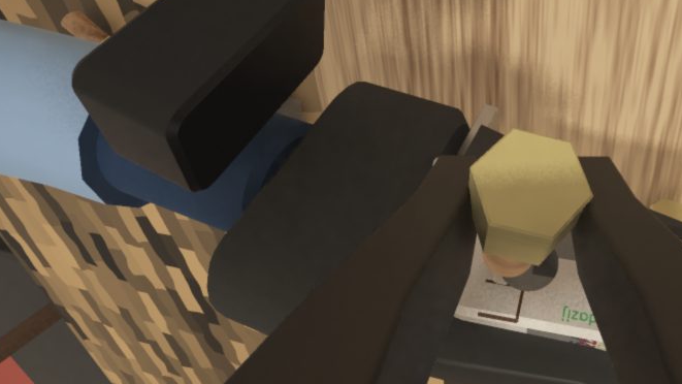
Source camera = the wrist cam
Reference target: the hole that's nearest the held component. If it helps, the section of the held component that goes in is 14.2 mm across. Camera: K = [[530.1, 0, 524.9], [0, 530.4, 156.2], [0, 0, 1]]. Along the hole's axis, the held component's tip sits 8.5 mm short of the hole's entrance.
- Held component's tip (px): [508, 250]
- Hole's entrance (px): [528, 262]
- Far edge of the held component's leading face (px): [507, 225]
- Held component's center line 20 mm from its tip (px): [516, 225]
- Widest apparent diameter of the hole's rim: 61 px
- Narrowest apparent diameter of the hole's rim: 56 px
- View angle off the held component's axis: 17.2°
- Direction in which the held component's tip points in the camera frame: [-0.13, 0.44, 0.89]
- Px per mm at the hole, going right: 3.6
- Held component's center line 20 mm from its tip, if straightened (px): [504, 212]
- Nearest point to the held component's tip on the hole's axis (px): [527, 248]
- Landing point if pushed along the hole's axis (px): [510, 264]

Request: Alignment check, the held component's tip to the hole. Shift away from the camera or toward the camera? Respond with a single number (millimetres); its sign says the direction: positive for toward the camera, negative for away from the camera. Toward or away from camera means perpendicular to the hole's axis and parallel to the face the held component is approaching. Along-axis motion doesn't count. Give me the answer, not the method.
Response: -0.1

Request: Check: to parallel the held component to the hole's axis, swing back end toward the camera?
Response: No

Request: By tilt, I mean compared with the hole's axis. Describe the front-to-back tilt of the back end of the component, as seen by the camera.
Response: Leaning toward the camera

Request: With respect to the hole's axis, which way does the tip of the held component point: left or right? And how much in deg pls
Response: Left, 7.8°

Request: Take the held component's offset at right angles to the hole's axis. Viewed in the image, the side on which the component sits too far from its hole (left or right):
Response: Left

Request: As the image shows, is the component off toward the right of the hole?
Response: No
